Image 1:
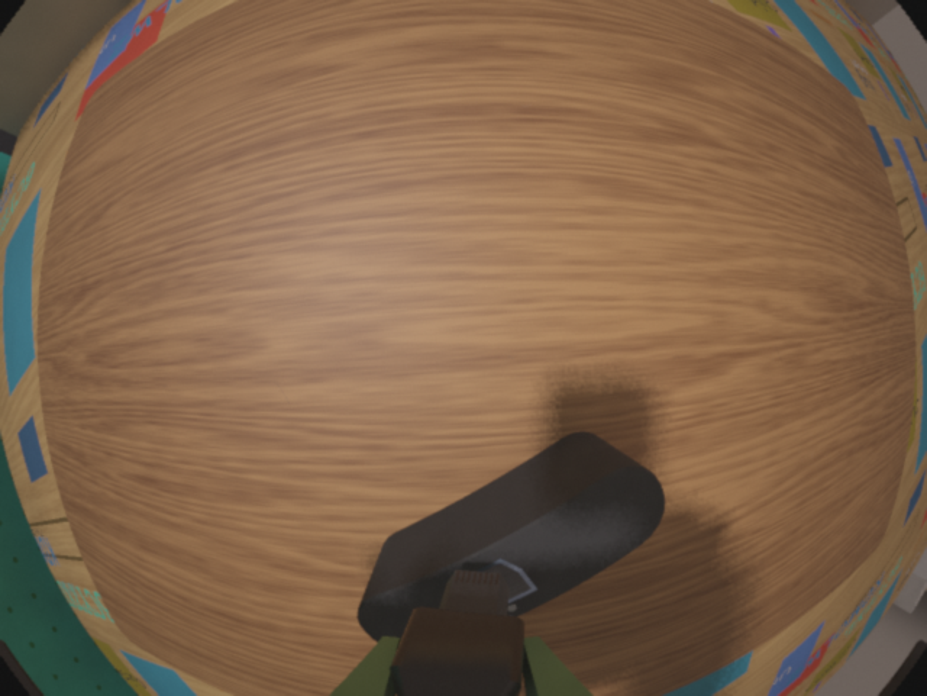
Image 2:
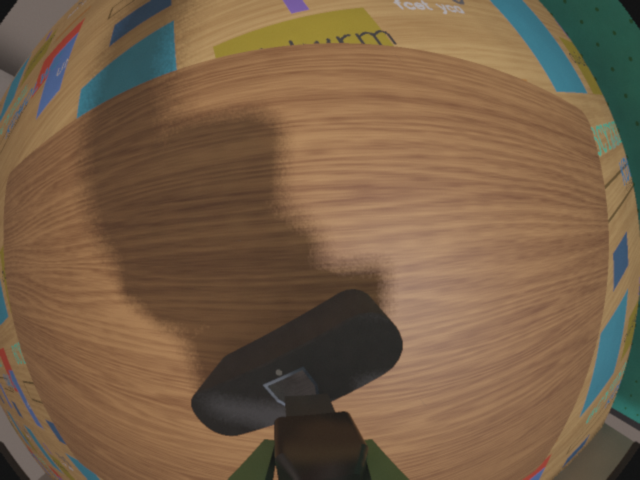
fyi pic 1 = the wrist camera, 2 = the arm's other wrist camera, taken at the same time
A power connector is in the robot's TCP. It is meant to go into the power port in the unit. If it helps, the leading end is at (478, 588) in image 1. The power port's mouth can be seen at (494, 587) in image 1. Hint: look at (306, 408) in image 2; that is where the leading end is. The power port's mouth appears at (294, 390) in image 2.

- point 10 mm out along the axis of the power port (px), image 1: (498, 615)
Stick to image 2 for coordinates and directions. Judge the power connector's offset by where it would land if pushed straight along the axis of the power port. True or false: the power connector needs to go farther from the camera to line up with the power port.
False
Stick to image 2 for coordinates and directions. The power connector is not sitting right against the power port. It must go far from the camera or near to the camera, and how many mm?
Near to the camera, by 3.3 mm.
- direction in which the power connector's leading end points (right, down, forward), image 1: [0.17, -0.09, 0.98]
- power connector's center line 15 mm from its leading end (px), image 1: (467, 641)
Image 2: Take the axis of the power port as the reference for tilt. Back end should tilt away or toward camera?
away
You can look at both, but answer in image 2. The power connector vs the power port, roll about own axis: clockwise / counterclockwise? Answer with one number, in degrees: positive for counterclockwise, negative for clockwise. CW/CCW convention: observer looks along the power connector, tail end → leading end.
-32
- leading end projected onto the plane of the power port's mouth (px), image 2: (307, 399)
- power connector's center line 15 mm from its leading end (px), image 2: (313, 438)
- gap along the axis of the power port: 4.8 mm
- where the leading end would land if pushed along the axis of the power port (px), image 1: (477, 575)
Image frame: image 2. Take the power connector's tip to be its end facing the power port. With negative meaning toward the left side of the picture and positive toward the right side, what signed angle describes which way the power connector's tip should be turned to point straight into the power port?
+9°
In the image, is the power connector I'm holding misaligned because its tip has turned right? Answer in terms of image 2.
No
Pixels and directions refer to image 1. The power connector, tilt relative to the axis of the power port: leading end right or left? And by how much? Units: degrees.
10 deg right
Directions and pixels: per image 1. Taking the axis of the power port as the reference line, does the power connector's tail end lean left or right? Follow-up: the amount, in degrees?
10 deg left
